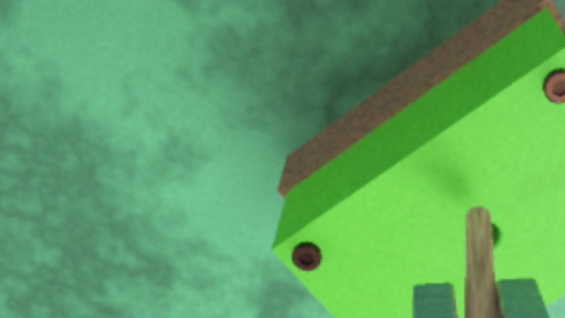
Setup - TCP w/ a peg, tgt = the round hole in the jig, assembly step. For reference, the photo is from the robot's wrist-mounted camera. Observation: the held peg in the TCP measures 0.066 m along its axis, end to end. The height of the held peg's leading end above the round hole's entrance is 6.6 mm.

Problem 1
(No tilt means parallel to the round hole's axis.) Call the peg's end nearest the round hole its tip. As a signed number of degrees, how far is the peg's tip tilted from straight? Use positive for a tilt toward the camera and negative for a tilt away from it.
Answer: -6°

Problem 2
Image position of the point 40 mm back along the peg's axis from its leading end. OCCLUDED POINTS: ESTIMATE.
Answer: (480, 307)

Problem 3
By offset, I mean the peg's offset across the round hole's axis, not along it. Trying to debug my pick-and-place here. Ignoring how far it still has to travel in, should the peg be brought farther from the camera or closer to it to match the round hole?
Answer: Farther

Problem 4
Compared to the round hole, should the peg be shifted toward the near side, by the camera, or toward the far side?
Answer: Toward the far side, 8 mm.

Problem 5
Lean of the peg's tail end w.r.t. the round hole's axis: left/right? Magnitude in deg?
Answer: Left, 3 deg

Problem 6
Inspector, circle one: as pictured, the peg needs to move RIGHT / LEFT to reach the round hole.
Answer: Right

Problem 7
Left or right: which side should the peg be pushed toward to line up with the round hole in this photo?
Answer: right

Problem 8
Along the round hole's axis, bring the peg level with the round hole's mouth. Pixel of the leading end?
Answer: (475, 203)

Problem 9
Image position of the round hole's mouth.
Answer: (484, 236)

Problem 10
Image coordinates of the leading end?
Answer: (478, 217)

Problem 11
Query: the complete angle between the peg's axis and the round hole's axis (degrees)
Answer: 7 deg
